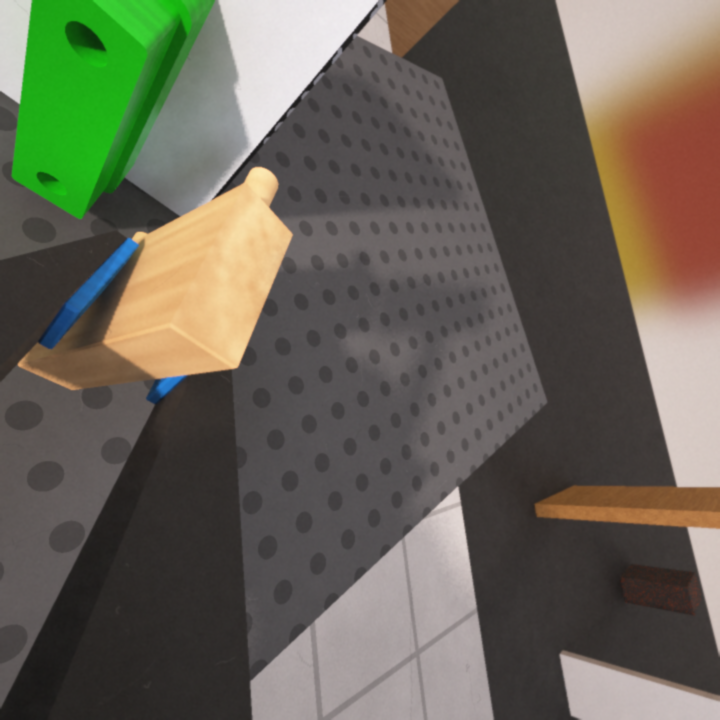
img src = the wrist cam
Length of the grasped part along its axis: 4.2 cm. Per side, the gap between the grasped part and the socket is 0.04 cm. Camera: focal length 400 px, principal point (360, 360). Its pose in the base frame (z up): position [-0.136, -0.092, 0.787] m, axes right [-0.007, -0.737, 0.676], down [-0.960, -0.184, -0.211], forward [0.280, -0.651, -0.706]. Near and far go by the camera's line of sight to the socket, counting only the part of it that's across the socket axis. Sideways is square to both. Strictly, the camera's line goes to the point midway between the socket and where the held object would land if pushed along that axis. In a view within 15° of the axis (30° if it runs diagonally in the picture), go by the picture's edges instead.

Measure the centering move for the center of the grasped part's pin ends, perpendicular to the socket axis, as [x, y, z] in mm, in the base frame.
[8.9, 27.9, -6.6]
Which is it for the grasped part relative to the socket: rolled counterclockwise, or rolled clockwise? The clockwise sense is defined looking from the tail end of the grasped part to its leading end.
Clockwise
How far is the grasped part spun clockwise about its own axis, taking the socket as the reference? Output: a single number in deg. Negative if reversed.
13
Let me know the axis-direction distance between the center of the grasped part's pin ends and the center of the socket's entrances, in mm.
3
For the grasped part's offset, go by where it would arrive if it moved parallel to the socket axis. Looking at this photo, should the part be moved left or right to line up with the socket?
It should be moved left.
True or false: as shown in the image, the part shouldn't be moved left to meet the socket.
False
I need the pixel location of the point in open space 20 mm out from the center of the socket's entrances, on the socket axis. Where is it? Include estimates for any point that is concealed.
(7, 189)
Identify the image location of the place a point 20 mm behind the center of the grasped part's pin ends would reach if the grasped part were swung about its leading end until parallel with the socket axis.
(160, 277)
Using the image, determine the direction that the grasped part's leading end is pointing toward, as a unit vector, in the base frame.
[0.95, -0.30, 0.00]
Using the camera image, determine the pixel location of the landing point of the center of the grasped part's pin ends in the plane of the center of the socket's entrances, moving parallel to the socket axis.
(203, 205)
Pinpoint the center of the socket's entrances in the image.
(66, 127)
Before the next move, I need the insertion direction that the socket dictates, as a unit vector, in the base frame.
[0.95, -0.30, 0.00]
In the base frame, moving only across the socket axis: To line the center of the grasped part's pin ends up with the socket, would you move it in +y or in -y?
+y
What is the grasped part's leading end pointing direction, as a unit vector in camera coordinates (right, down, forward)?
[0.22, -0.86, 0.46]
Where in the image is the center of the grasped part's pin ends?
(198, 213)
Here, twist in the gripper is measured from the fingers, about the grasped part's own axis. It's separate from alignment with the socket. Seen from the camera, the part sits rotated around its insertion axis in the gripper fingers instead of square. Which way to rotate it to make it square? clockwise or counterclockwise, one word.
counterclockwise
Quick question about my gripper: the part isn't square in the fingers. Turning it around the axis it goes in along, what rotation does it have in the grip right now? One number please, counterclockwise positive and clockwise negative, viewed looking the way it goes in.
-13°
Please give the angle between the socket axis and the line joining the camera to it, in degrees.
54
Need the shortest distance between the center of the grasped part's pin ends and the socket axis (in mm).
30
